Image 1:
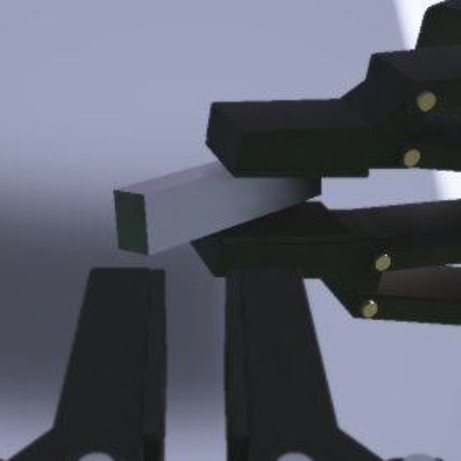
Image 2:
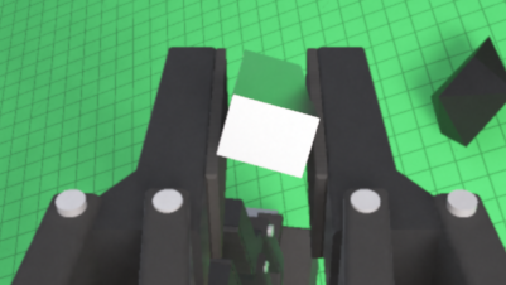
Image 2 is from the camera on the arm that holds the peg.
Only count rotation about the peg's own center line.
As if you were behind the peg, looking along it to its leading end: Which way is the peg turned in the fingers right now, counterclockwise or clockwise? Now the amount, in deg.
16° clockwise
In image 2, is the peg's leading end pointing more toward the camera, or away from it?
away
